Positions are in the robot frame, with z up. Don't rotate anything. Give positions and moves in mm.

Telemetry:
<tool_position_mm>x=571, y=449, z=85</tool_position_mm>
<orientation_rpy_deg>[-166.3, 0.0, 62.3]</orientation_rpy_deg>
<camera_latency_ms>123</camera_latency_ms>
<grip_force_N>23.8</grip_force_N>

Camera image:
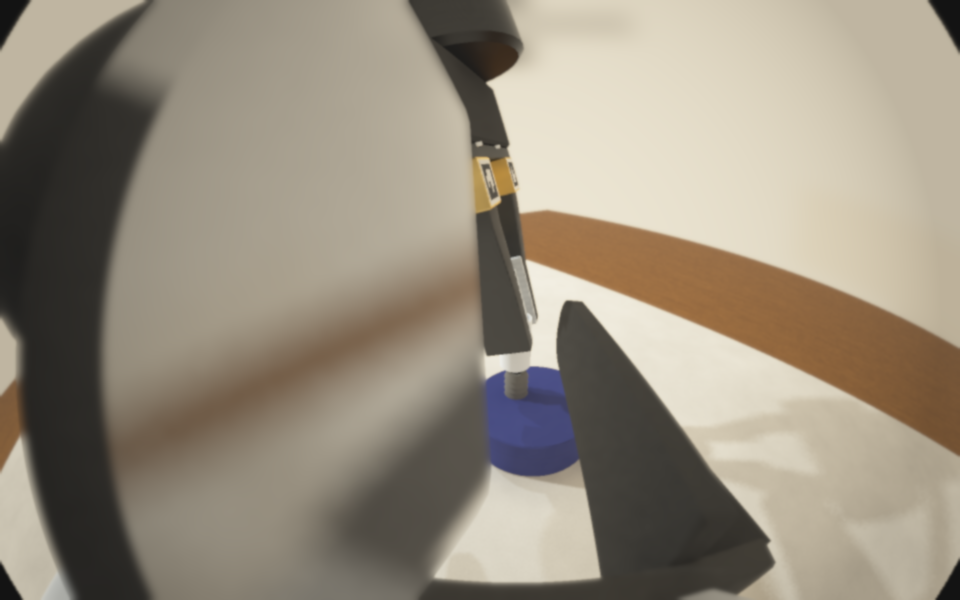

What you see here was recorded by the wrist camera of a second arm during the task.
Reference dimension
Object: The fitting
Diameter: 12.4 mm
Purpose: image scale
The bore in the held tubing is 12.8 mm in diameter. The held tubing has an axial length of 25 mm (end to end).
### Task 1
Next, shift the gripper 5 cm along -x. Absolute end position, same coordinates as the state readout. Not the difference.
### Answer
x=521, y=449, z=85
